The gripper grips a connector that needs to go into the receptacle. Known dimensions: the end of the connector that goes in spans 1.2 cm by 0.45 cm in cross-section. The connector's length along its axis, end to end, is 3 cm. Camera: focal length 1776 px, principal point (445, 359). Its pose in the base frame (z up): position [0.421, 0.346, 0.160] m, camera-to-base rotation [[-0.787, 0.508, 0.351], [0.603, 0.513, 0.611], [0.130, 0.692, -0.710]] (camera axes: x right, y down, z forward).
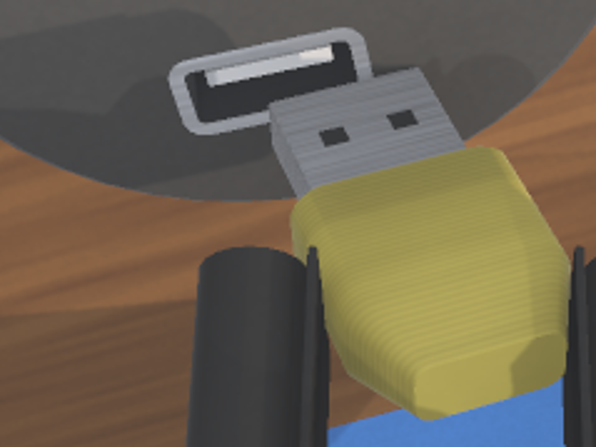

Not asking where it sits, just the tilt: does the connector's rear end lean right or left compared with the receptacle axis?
Right
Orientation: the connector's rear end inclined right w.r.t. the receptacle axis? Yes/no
Yes
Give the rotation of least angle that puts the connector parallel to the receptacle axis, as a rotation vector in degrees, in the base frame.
[6, 11, -1]
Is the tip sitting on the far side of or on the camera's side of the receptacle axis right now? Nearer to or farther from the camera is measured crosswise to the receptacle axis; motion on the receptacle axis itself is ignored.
Far side
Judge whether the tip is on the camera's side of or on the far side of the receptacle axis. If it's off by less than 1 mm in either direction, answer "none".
Far side
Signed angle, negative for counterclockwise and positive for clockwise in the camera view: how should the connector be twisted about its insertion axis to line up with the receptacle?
-8°
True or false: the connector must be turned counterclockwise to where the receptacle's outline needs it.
True
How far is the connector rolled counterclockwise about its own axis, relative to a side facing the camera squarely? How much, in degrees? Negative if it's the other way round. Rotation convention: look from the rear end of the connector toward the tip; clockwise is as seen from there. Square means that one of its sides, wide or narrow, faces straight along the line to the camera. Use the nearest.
-19
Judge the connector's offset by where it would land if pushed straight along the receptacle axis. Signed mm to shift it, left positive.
5 mm
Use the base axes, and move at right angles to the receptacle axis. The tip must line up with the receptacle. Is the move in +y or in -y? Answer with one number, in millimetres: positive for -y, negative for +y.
5
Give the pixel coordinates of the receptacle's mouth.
(272, 82)
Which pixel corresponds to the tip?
(345, 106)
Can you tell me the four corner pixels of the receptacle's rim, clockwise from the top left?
(182, 73), (348, 38), (361, 90), (199, 124)
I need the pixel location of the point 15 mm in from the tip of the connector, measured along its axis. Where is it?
(412, 231)
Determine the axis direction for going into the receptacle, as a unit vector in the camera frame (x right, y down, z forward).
[-0.14, -0.74, 0.65]
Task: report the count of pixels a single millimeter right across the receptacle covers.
13.3
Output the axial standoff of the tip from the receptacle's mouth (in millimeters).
1
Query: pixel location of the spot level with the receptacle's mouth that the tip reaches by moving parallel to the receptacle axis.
(343, 93)
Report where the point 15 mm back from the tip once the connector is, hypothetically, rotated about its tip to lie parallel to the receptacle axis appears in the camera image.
(367, 244)
